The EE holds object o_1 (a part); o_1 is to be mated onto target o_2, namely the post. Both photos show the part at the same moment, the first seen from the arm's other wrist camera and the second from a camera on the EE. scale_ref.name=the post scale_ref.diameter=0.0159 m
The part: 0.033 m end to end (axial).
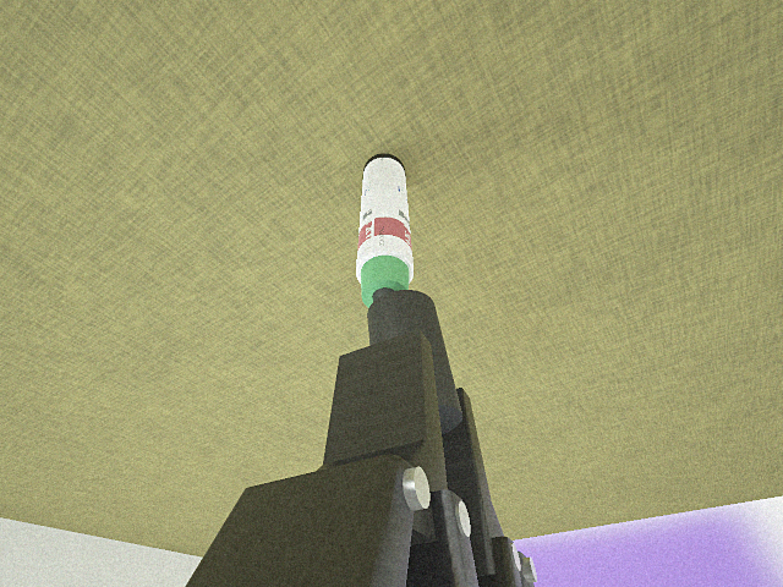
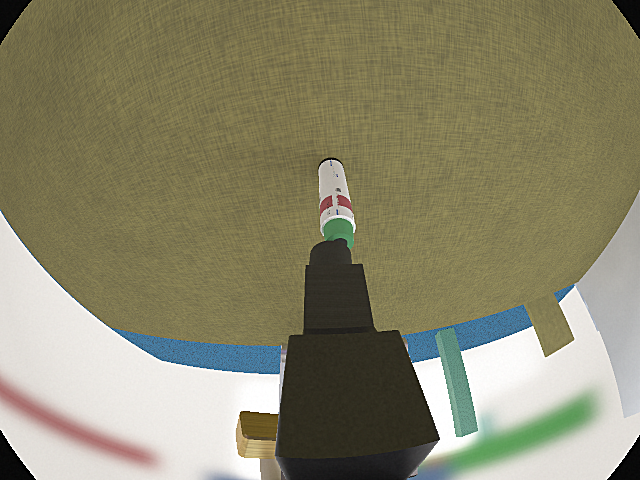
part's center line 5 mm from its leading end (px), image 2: [330, 263]
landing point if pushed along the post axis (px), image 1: [401, 309]
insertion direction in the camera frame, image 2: [-0.02, -0.70, 0.71]
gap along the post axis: 1 mm
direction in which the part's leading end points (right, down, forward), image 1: [-0.11, -0.74, 0.66]
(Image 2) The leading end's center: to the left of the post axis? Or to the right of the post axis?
left
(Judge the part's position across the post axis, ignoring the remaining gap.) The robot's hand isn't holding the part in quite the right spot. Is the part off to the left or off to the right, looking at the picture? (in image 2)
It's off to the left.
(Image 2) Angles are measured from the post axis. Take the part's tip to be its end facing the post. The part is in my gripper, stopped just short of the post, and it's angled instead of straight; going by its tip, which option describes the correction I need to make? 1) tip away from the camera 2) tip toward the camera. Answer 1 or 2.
2
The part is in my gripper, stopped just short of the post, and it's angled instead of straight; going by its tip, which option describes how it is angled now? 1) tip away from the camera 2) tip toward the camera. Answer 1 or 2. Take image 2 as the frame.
1
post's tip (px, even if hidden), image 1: [385, 313]
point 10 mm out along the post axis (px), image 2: [342, 270]
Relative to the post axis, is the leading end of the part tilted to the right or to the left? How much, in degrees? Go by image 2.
right, 3°
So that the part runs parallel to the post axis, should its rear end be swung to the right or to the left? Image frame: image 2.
right
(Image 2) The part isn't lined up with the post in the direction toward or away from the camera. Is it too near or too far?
Too near
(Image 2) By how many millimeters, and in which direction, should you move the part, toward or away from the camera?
1 mm away from the camera
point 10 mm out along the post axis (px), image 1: [385, 341]
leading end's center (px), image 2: [330, 255]
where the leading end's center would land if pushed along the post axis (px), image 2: [330, 253]
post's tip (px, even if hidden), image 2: [340, 254]
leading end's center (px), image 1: [401, 312]
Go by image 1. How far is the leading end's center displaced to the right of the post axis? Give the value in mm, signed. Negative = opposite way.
5
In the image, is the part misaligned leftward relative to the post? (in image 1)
No
